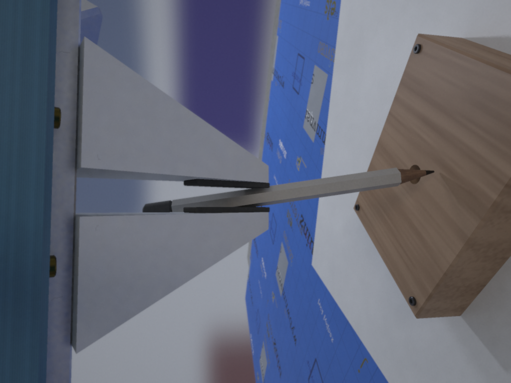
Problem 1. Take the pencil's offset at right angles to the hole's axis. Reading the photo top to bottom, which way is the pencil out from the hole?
Toward the top

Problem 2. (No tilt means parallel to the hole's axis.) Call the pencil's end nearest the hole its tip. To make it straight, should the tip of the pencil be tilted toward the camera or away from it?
The tip should be tilted 8° away from the camera.

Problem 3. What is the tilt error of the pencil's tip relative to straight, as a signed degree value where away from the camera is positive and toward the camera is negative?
-8°

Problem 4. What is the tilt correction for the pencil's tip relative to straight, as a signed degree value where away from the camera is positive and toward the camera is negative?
+8°

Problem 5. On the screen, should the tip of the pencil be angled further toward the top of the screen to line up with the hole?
No

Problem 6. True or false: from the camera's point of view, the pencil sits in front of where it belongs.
True

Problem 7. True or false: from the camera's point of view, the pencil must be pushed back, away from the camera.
True
